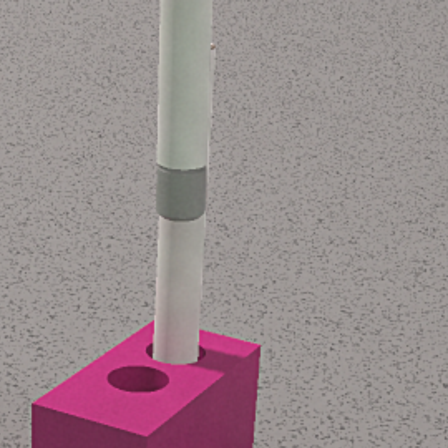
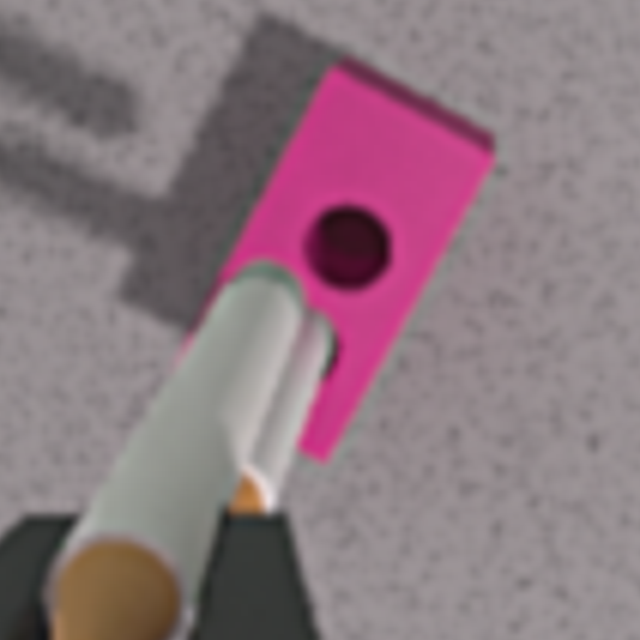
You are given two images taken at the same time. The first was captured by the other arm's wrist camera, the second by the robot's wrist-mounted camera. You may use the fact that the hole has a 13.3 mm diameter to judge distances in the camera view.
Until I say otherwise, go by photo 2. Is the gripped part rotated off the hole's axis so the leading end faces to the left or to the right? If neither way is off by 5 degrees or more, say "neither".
neither
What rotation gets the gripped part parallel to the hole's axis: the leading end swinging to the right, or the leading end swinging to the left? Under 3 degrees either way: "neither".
neither
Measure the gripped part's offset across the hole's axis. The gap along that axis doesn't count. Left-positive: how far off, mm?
7.2 mm
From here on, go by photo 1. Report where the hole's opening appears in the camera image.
(138, 379)
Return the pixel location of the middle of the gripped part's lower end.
(180, 215)
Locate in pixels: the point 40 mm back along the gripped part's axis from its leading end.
(186, 14)
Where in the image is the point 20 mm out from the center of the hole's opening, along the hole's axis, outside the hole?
(141, 291)
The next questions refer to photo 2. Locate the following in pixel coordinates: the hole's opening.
(348, 248)
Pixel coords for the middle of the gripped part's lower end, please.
(265, 298)
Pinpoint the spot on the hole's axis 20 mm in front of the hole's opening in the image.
(336, 276)
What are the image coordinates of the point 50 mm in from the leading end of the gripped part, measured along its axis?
(208, 413)
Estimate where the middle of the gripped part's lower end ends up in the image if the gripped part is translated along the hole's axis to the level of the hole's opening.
(298, 241)
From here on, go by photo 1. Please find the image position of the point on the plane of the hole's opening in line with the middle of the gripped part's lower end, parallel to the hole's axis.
(172, 382)
